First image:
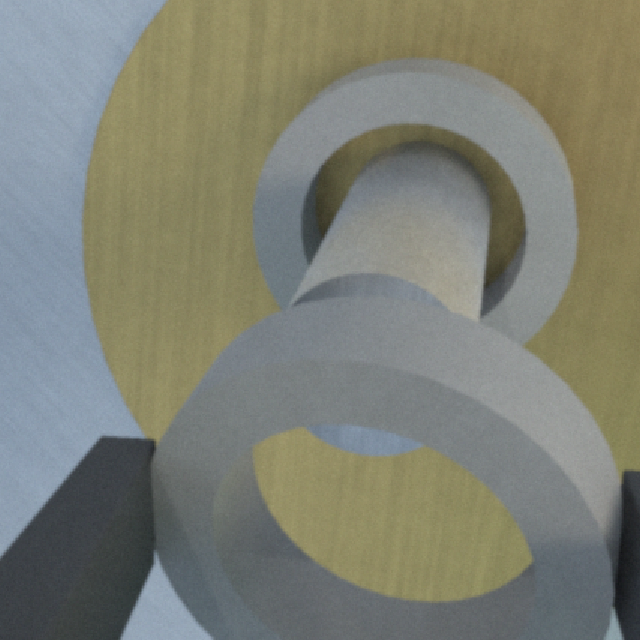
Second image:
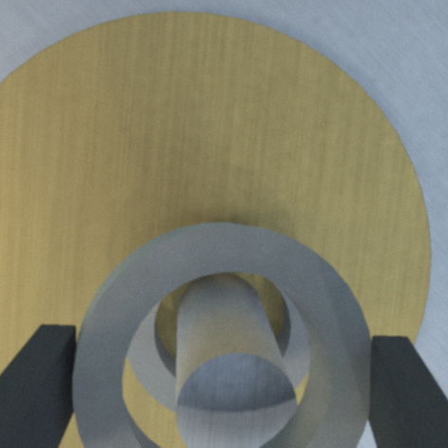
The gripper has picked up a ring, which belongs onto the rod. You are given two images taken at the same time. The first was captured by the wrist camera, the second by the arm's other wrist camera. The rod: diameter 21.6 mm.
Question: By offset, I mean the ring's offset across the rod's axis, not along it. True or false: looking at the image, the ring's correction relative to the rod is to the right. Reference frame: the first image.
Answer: False
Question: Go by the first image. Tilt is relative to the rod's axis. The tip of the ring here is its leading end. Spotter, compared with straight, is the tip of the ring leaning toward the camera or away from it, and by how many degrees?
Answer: Toward the camera, 10°
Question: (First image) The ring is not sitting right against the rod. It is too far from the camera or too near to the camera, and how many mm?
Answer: Too far from the camera, by 10.2 mm.
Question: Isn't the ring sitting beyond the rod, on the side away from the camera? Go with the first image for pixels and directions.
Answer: Yes
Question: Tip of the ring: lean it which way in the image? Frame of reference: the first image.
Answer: Left
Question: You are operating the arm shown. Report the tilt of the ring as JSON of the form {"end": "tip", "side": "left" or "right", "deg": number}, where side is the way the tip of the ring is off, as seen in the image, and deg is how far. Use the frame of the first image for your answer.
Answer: {"end": "tip", "side": "right", "deg": 6}
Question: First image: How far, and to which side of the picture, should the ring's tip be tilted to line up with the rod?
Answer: 6° to the left
